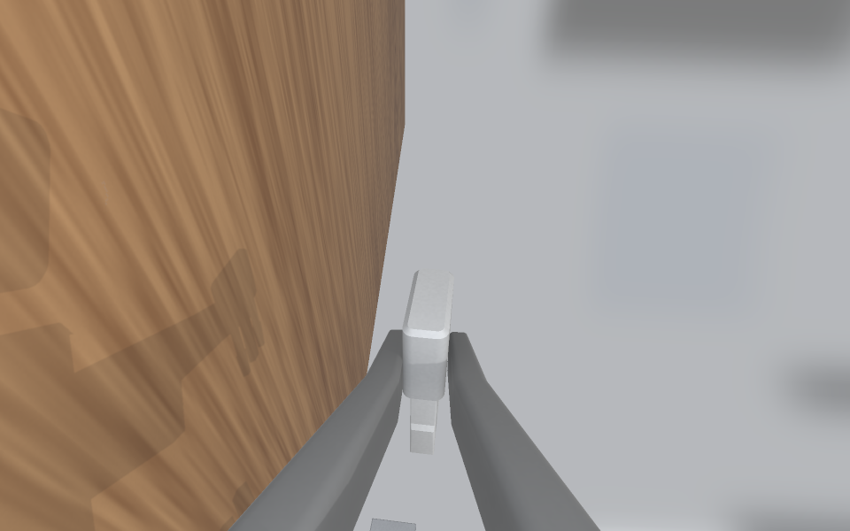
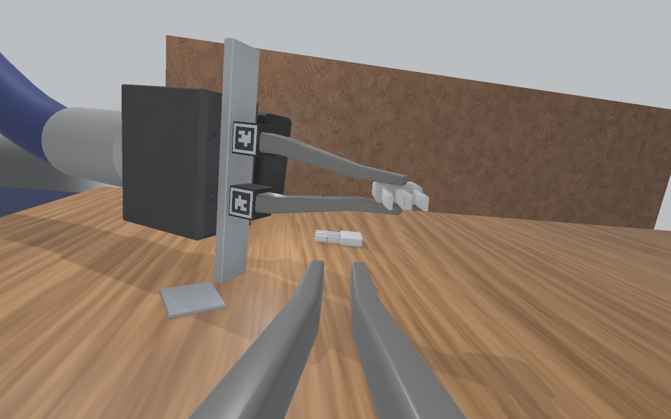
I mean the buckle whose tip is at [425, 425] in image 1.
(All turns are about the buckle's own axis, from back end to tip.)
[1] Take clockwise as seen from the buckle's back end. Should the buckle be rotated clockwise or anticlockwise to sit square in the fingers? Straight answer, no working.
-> anticlockwise

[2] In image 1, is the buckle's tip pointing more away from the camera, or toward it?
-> away
